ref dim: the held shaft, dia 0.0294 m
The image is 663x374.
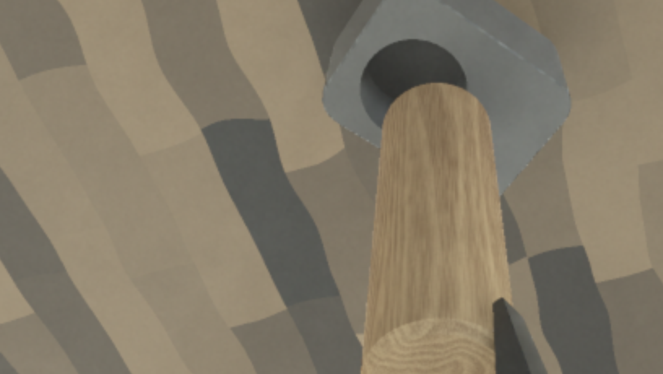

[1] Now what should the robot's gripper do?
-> Move the held shaft 6 mm to the left and 7 mm nearer to the camera. Then guide it straight in.
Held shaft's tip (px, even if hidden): x=436, y=130
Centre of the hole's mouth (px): x=413, y=91
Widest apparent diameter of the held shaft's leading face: 93 px
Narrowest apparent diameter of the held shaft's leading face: 83 px
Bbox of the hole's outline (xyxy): [360, 39, 467, 139]
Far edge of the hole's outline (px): x=413, y=139
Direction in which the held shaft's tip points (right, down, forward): [-0.01, -0.60, 0.80]
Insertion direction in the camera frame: [-0.01, -0.59, 0.81]
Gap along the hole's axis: 10 mm
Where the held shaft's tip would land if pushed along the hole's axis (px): x=436, y=113
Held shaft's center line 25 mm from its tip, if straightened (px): x=436, y=176
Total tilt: 0.6°
